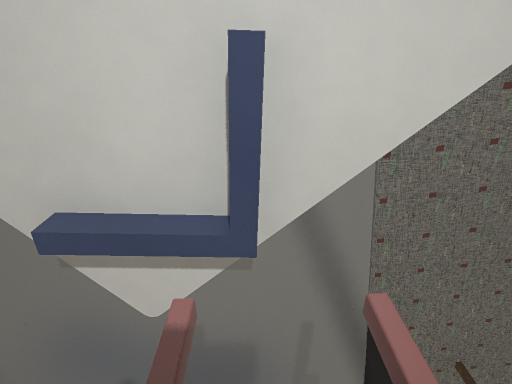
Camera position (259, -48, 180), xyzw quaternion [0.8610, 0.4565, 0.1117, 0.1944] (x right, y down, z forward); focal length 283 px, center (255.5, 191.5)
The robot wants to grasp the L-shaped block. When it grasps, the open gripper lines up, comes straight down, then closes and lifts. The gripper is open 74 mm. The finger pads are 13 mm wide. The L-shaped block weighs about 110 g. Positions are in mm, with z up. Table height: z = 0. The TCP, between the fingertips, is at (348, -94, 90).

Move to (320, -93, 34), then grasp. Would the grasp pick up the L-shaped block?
No.
